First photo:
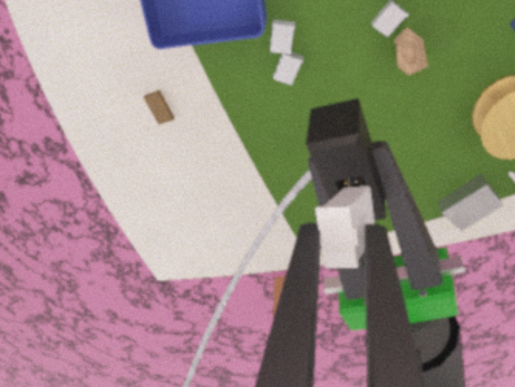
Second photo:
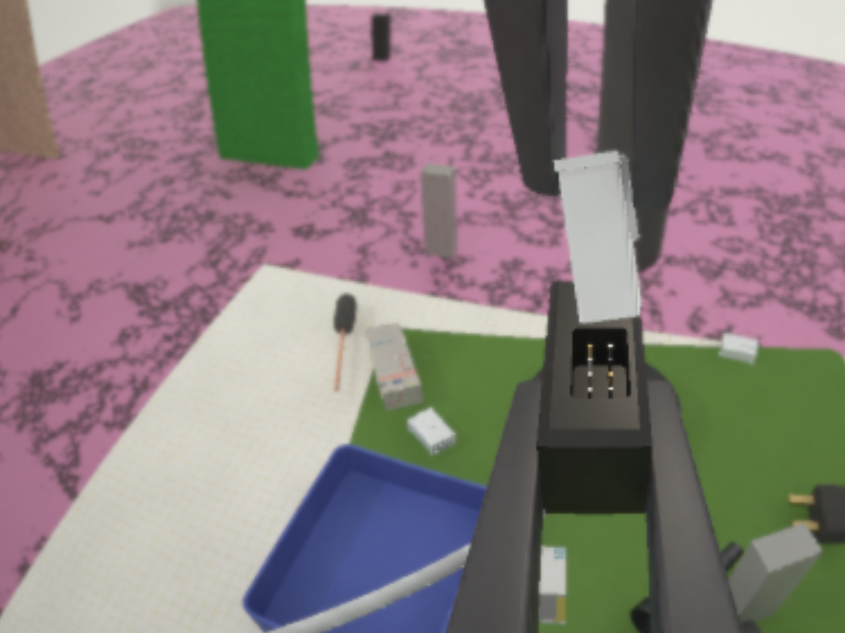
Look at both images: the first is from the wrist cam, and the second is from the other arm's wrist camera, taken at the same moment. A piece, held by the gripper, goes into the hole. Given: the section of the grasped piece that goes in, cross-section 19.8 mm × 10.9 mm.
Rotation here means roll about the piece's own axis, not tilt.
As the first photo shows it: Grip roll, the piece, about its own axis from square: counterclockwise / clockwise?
Counterclockwise

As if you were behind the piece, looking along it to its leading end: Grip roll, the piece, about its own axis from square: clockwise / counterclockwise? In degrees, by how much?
9 deg counterclockwise
